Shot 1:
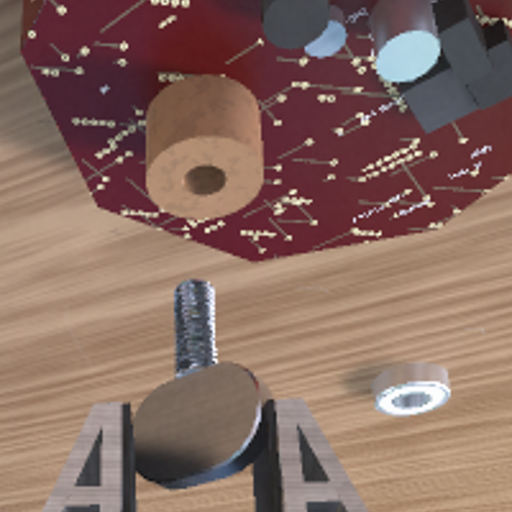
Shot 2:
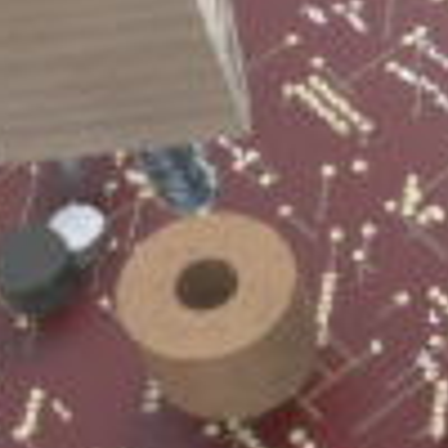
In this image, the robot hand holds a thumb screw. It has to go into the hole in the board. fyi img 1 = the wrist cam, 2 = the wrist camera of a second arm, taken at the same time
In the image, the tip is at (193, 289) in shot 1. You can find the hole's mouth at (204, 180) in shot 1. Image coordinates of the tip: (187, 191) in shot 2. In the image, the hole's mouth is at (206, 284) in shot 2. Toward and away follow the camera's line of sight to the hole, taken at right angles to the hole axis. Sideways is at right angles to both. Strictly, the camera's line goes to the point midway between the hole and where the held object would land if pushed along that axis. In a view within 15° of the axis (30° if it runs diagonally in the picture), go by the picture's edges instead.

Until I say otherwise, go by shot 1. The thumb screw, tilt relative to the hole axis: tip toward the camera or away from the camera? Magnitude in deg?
0 degrees
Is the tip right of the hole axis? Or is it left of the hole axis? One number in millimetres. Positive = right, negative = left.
-1.9
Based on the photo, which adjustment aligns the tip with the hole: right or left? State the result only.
right
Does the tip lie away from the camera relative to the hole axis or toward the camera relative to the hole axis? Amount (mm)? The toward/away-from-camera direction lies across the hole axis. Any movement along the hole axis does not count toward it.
2.4 mm away
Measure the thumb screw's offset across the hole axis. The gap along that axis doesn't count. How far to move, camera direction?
2.4 mm toward the camera.
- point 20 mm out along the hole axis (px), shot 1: (210, 316)
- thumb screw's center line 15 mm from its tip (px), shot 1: (196, 398)
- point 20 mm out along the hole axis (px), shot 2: (133, 131)
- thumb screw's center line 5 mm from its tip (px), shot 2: (168, 150)
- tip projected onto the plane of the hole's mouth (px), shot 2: (236, 297)
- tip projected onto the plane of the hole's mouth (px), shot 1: (190, 195)
